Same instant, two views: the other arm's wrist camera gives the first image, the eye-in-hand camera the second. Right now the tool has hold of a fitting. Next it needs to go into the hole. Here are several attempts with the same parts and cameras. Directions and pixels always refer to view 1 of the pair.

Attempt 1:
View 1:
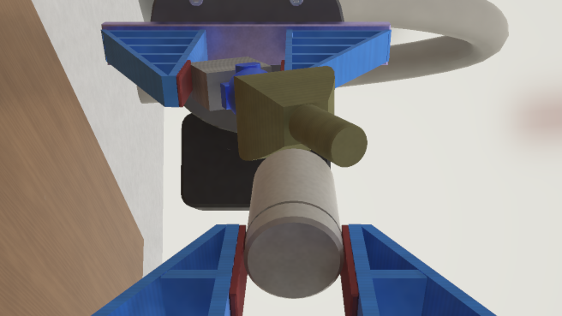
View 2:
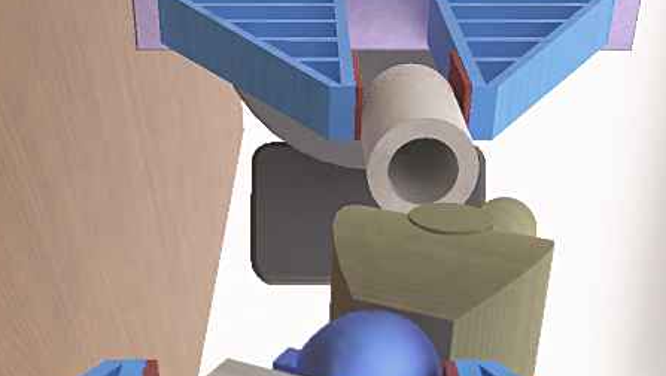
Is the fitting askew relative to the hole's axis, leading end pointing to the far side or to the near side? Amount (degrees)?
2° to the near side
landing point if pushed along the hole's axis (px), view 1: [352, 161]

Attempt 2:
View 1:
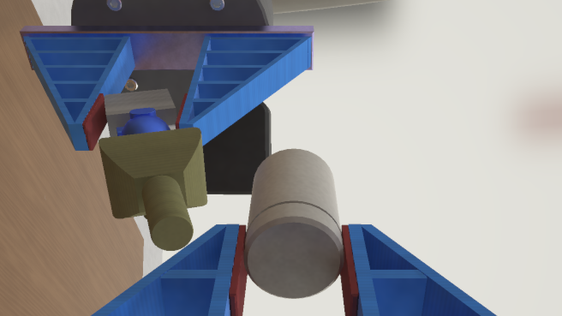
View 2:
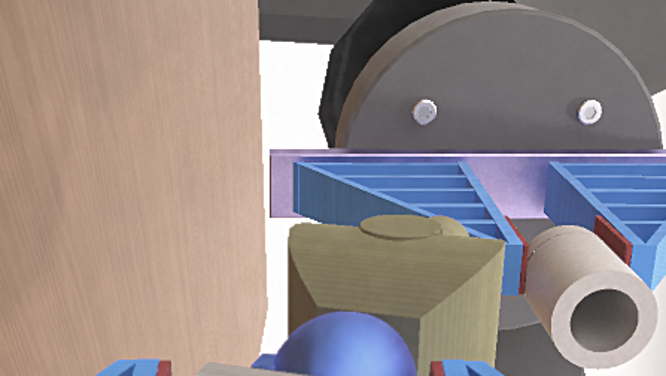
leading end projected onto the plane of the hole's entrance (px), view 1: [171, 237]

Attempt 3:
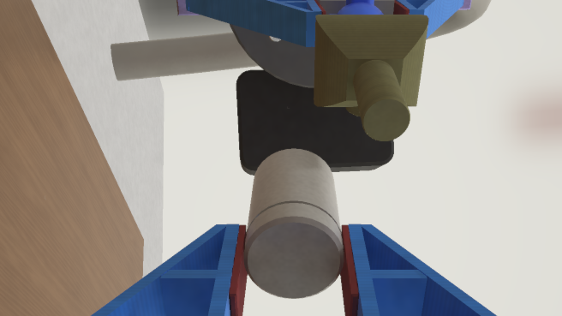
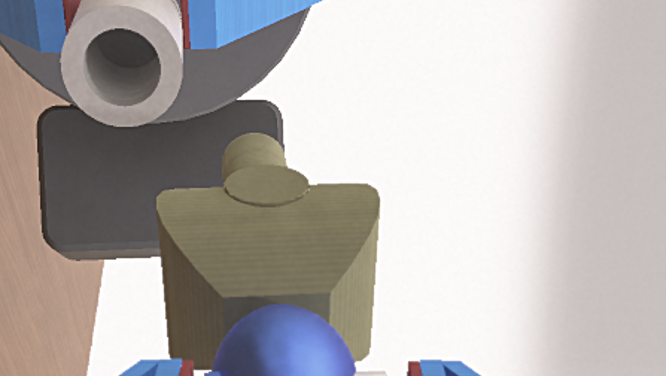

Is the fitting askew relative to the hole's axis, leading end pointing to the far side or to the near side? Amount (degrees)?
5° to the far side
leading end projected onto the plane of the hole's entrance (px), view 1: [386, 121]

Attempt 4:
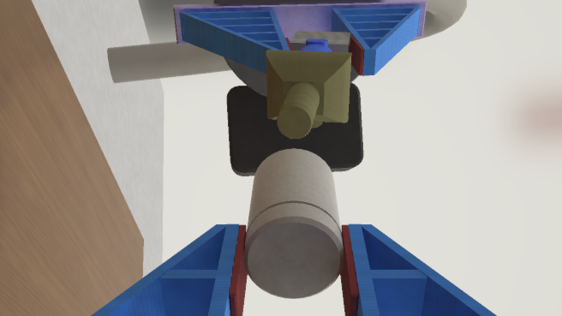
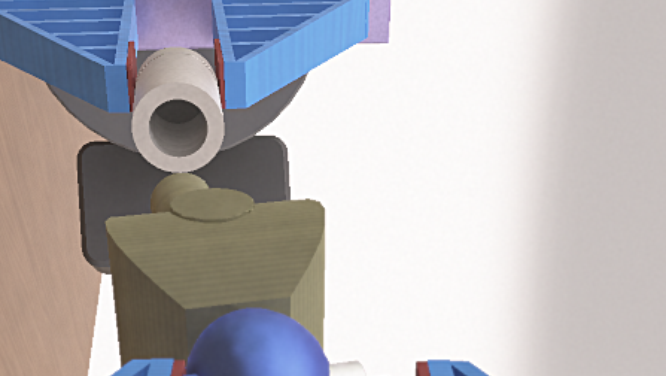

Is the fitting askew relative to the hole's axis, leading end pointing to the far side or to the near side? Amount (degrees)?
1° to the near side
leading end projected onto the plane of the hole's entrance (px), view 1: [294, 187]

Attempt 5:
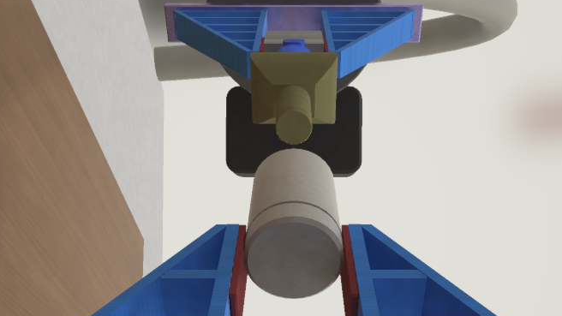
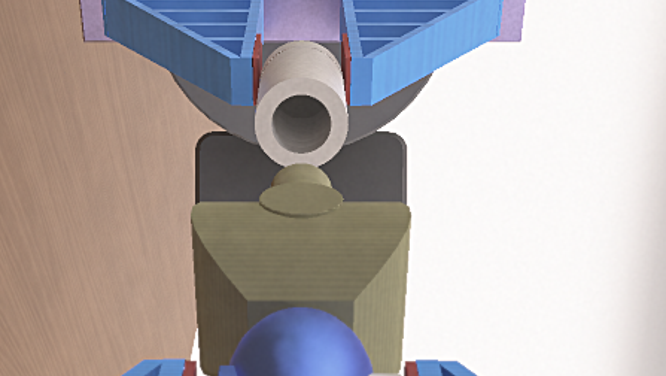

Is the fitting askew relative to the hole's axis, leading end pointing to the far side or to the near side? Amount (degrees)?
0°
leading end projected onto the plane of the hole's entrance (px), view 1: [293, 186]
